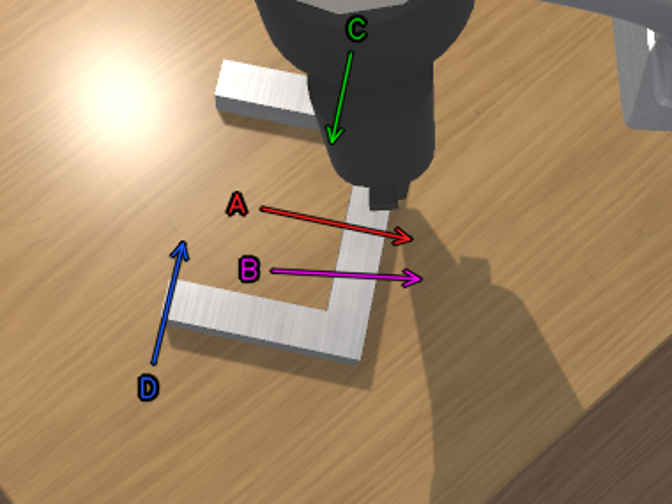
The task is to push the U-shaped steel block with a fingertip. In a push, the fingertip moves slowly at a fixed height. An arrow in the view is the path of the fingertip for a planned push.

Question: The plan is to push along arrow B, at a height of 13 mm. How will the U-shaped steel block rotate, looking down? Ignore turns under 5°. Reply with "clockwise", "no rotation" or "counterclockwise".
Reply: counterclockwise
